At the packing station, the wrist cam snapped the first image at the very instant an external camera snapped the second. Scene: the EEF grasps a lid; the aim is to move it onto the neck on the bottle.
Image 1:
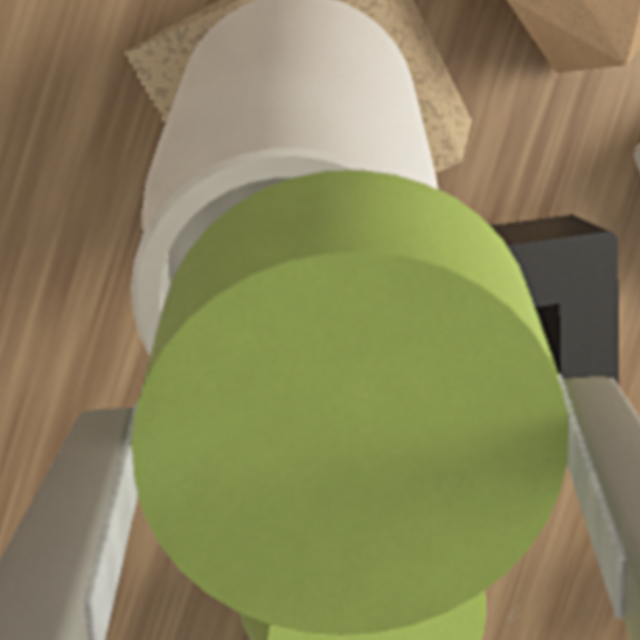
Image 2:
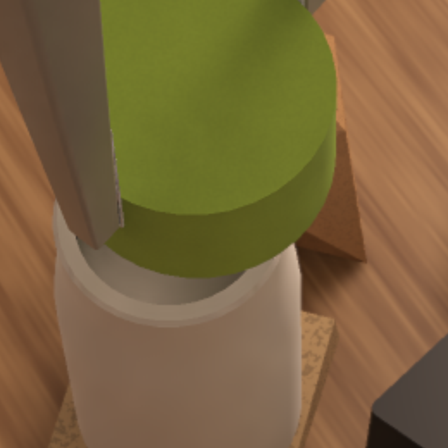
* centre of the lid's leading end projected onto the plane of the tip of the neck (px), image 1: [347, 299]
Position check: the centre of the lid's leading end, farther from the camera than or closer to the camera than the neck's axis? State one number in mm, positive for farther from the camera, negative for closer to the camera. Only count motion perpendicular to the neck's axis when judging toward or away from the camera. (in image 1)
0.5
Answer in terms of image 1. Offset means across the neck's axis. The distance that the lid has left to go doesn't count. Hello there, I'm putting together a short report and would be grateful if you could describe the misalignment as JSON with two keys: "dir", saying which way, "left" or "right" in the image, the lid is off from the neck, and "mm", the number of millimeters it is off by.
{"dir": "right", "mm": 8.9}
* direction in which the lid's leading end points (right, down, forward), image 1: [-0.11, -0.32, 0.94]
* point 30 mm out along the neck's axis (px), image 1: [284, 391]
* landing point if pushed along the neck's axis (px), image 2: [201, 187]
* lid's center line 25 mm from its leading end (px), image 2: [195, 96]
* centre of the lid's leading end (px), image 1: [349, 344]
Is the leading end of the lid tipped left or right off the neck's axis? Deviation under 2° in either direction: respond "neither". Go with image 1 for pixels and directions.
neither
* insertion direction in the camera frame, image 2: [0.06, 0.47, 0.88]
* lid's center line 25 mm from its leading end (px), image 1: [353, 434]
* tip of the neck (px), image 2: [170, 215]
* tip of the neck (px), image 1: [289, 297]
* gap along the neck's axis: 15.5 mm
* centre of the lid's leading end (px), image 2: [199, 153]
